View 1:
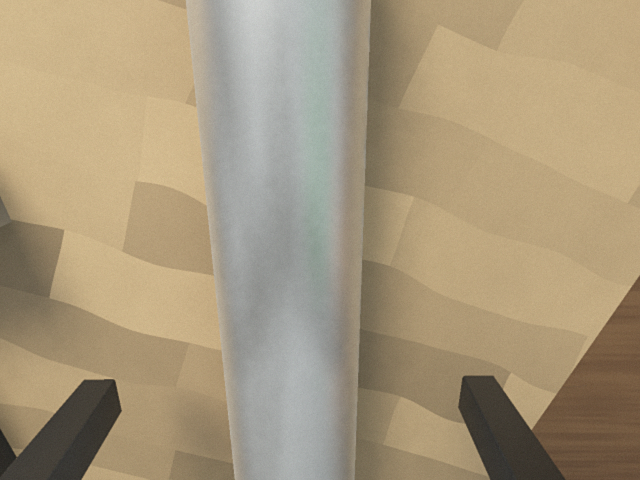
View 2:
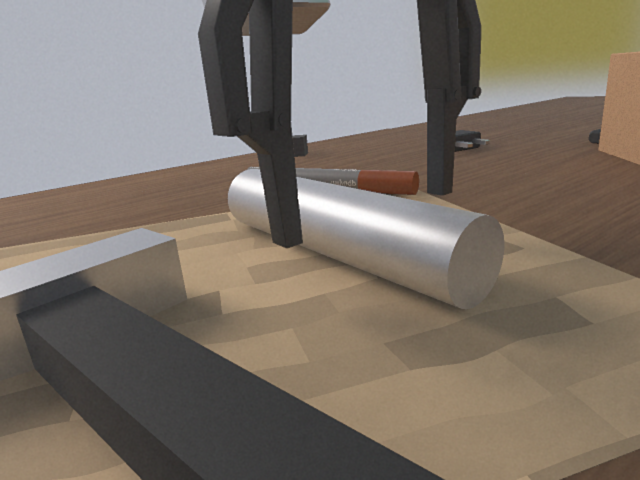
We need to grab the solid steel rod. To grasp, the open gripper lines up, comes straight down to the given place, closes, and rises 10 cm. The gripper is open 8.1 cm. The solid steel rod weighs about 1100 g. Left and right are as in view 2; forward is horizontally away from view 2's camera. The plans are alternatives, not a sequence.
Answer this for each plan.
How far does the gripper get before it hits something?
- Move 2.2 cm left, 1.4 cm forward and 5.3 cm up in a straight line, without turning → All the way
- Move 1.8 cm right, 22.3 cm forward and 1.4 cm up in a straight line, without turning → About 4.0 cm
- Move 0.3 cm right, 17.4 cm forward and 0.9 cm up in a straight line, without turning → About 4.3 cm
